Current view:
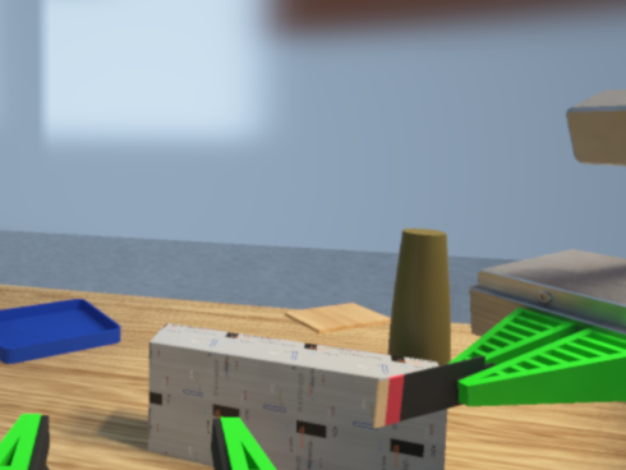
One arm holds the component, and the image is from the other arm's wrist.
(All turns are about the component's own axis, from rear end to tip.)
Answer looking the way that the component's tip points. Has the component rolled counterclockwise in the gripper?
yes
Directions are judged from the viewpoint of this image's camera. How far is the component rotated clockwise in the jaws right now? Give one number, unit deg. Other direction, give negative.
8
